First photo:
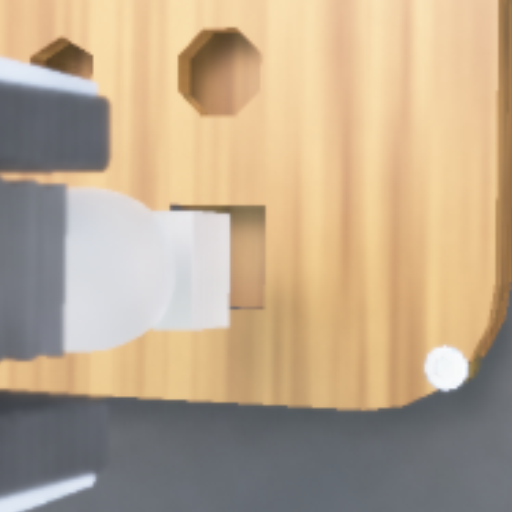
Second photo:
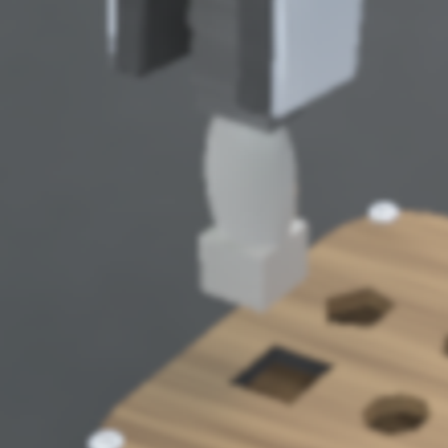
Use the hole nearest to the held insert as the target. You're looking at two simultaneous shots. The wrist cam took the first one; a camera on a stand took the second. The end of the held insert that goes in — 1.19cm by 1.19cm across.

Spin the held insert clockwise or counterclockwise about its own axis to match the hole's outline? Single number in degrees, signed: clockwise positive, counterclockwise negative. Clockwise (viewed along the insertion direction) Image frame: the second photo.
0
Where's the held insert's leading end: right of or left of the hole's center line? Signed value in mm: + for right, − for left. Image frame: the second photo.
-3.2
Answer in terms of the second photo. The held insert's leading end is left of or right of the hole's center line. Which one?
left
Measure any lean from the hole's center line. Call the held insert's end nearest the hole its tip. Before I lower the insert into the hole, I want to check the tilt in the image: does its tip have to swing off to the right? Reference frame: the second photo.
Yes
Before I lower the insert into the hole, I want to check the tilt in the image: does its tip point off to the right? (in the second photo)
No
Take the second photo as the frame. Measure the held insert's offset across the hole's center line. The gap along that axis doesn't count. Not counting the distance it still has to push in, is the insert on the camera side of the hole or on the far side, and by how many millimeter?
On the camera side, 2.4 mm.
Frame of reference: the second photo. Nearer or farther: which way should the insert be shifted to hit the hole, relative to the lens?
Farther
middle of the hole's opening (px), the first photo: [216, 256]
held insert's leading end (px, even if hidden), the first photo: [180, 269]
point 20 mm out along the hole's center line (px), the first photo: [149, 259]
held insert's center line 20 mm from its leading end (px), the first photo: [95, 269]
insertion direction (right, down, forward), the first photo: [0.31, 0.01, 0.95]
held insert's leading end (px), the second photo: [255, 284]
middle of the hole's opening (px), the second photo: [282, 374]
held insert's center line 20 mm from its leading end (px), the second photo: [251, 182]
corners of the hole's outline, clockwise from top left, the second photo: [226, 383], [273, 343], [336, 365], [290, 405]
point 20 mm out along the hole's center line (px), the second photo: [275, 276]
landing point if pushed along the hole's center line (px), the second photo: [262, 384]
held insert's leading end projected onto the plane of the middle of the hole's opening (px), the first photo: [245, 265]
